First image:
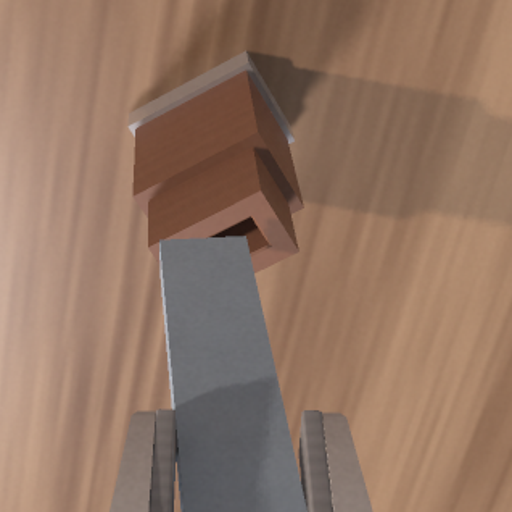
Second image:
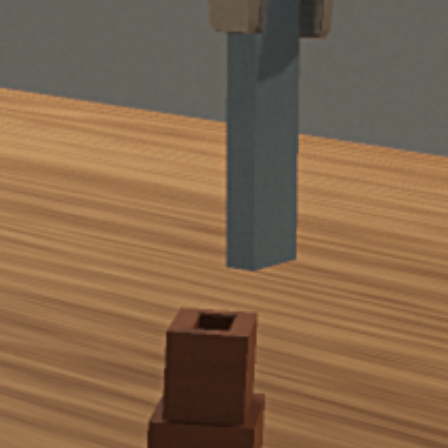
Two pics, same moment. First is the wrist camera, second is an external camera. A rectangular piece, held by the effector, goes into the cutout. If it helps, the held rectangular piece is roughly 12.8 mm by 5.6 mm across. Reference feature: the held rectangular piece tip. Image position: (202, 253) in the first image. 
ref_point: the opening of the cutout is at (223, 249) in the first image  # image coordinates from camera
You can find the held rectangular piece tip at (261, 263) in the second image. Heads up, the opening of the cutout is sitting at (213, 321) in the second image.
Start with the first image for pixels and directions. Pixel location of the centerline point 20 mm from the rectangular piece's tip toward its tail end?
(216, 341)
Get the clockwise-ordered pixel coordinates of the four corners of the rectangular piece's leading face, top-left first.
(159, 239), (246, 236), (245, 266), (159, 270)
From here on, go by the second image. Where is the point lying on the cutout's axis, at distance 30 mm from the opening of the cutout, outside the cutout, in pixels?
(223, 143)
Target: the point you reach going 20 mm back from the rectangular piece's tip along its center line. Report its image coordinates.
(262, 144)
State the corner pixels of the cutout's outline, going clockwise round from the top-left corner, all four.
(199, 312), (235, 315), (228, 330), (191, 328)
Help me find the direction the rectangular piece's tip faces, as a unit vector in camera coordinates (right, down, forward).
[-0.03, 0.98, 0.20]
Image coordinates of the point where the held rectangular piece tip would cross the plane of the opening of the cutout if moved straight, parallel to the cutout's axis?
(258, 324)
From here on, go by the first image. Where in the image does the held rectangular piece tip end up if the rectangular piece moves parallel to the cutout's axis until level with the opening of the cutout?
(200, 216)
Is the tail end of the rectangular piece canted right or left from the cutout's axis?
Right
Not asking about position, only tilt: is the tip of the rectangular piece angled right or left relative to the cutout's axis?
Left
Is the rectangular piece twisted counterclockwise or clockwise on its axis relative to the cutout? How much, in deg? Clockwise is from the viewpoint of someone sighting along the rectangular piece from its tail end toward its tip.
30° clockwise
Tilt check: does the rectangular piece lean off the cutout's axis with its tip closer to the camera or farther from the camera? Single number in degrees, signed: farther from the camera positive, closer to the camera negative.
-2
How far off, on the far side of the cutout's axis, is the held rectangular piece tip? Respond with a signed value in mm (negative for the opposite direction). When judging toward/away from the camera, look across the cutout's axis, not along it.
-7
